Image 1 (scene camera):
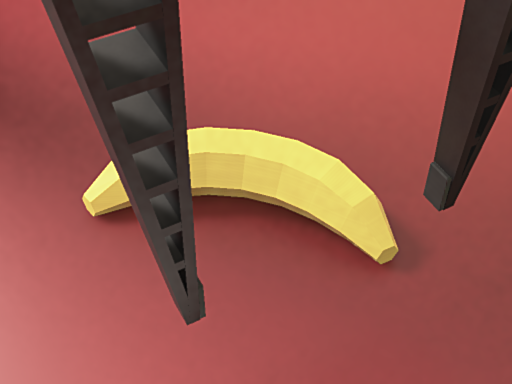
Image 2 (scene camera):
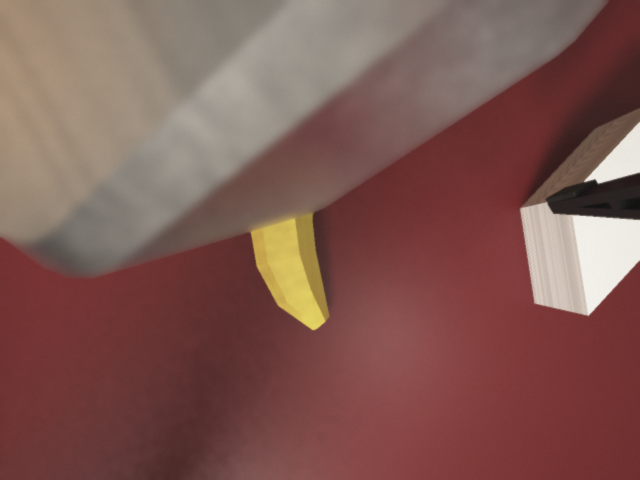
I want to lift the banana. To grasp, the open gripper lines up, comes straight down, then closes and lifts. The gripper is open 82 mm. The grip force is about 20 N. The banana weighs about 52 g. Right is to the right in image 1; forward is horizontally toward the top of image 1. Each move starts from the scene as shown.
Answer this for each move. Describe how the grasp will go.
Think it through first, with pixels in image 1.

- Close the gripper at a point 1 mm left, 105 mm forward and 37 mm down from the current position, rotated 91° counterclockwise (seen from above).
Open fingertips: [252, 62] and [352, 172]
Their height above the table: 17 mm
Way in: a finger hits the banana at [346, 167].
Answer: A finger hits the banana on the way in.

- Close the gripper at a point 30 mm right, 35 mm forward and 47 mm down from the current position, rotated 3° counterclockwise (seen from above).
Open fingertips: [298, 302] and [469, 212]
Their height above the table: 7 mm
Way in: clear.
The fingers overlap it by 3 mm from their tips.
They meet a corner or a slope.
That's too steep for friction to hold.
Answer: It slips out of the fingers as they lift.

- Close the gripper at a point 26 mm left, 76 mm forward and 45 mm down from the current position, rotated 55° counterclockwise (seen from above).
Open fingertips: [226, 251] and [252, 109]
Their height above the table: 9 mm
Way in: clear.
The fingers overlap it by 16 mm from their tips.
Width at the pads: 28 mm
Once gripped, the pads press on it head-on.
Weight: about 52 g
Center of mass: [245, 177], 6 mm horizontally from the middle of where it's gripped
The pads can hold that.
Answer: It's held firmly, and lifts cleanly.
